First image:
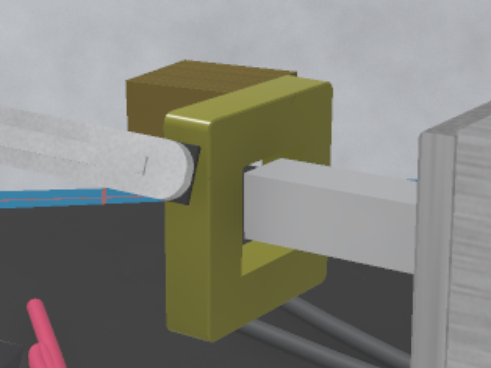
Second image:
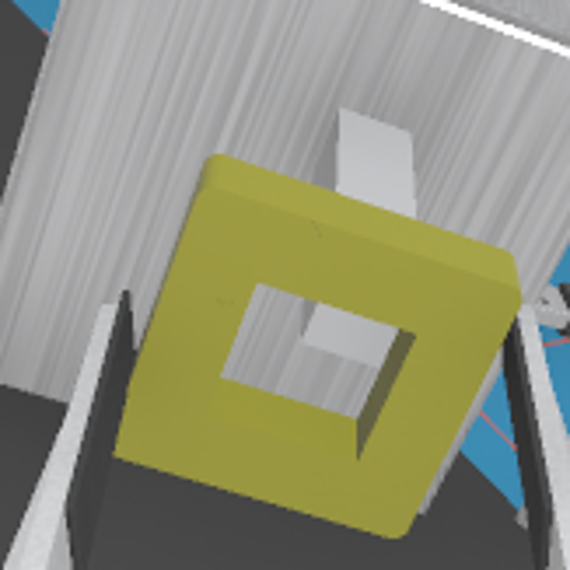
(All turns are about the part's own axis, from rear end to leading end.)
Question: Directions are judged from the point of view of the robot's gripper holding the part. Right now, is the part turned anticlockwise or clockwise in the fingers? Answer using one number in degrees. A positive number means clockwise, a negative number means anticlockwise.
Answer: 21
